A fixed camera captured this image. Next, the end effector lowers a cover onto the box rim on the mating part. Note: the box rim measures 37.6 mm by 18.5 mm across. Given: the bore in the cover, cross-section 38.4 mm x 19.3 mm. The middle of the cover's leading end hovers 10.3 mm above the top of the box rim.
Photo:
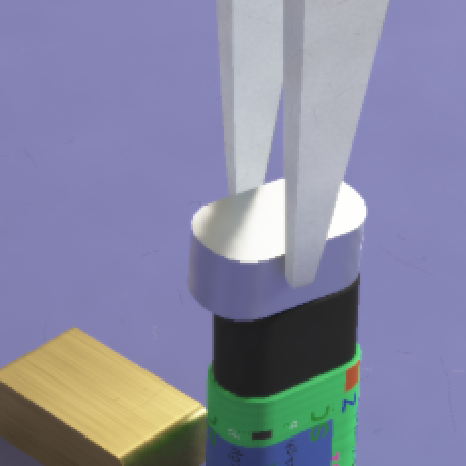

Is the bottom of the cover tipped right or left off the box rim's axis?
left

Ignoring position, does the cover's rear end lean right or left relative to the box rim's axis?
right

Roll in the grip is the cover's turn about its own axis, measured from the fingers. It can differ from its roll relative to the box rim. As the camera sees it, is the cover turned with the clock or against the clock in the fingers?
against

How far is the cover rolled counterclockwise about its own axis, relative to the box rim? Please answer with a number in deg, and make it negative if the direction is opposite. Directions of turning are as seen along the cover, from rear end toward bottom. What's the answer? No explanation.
-3

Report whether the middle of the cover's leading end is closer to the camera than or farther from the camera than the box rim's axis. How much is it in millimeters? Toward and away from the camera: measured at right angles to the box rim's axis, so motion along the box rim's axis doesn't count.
closer, 10.7 mm

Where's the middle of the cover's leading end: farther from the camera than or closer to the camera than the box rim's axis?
closer

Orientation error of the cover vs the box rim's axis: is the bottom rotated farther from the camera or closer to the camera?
farther

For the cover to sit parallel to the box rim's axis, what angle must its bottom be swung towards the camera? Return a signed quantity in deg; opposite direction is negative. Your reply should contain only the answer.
3
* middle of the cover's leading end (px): (273, 276)
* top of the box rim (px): (286, 286)
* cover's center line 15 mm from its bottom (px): (278, 225)
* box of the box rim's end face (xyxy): [213, 251, 359, 323]
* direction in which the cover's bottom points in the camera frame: [0.03, 0.86, 0.51]
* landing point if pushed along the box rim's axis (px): (272, 312)
